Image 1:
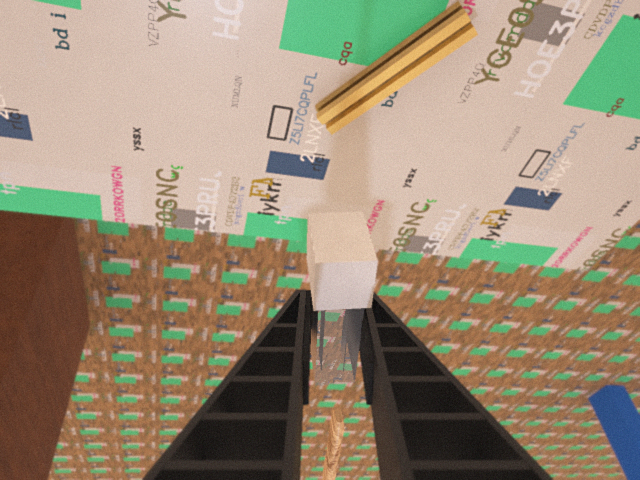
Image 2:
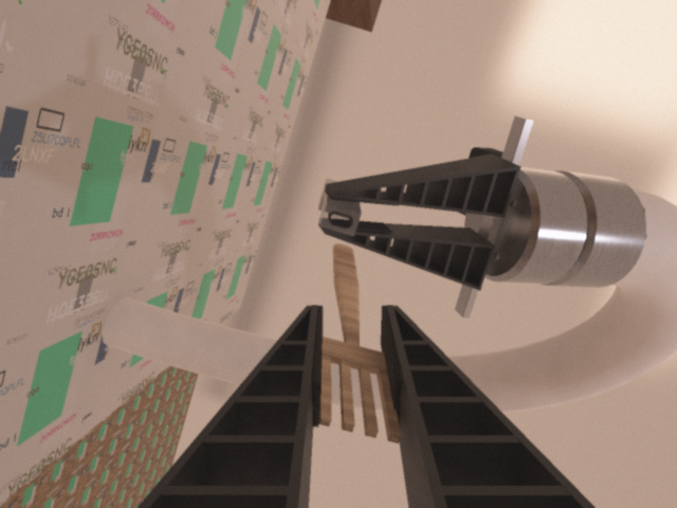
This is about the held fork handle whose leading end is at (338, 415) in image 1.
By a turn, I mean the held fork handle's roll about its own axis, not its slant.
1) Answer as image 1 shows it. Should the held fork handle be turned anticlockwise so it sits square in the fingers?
No
